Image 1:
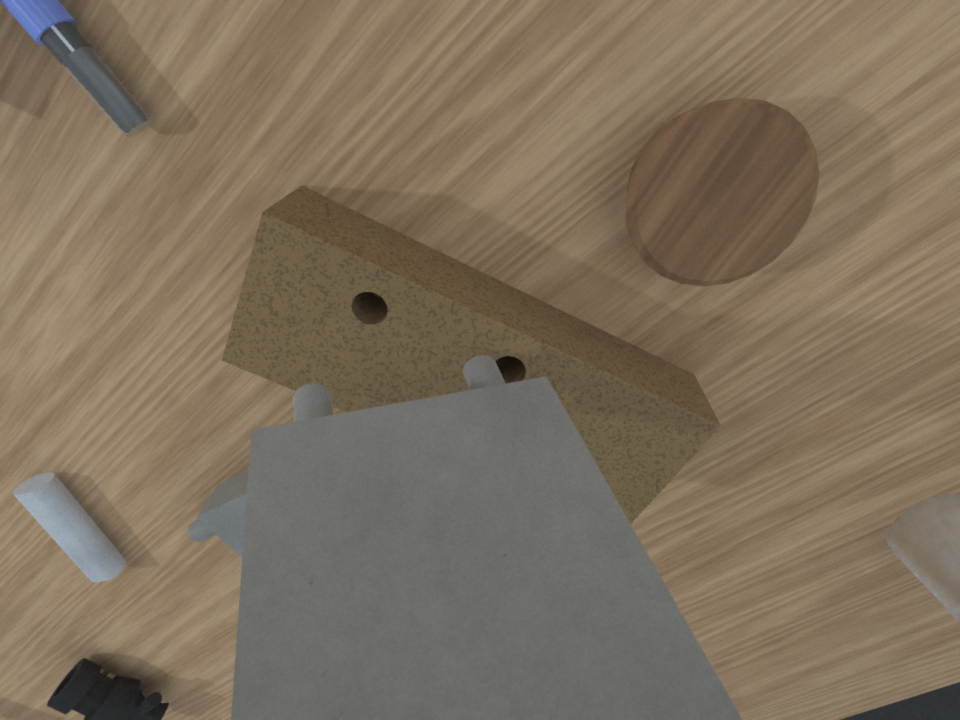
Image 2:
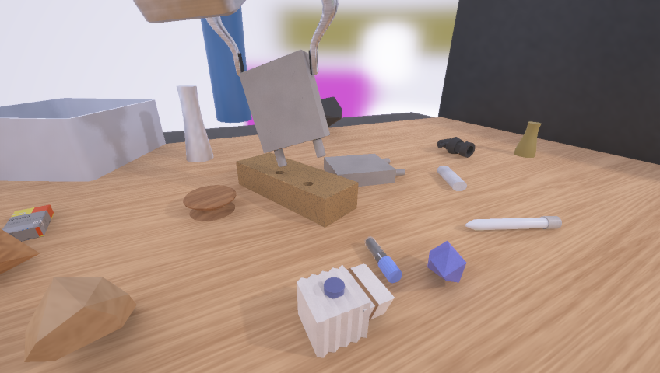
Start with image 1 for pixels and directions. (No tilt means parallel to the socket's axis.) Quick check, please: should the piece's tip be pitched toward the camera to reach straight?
No
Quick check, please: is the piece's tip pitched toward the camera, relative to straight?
Yes
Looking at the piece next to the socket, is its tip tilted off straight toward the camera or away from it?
Its tip is tilted off toward the camera.
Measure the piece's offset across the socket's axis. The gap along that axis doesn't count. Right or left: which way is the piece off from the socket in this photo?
It's off to the left.
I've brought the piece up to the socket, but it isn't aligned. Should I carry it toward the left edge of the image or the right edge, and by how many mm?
The right edge, 6.9 mm
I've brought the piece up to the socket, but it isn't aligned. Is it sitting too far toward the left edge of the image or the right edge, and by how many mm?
The left edge, 6.9 mm
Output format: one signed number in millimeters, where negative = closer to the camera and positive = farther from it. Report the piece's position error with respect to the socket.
4.6
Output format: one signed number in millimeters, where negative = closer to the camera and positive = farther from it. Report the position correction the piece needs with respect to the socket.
-4.6
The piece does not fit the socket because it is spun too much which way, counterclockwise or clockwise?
counterclockwise
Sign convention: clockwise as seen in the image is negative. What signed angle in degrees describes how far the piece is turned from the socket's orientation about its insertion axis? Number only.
26.5
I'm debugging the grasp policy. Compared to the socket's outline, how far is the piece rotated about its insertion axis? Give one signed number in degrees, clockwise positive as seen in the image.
-26.5°
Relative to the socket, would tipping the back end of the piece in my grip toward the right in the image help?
No
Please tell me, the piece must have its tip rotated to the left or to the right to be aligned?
To the right.
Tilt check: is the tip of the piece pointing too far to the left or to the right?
left
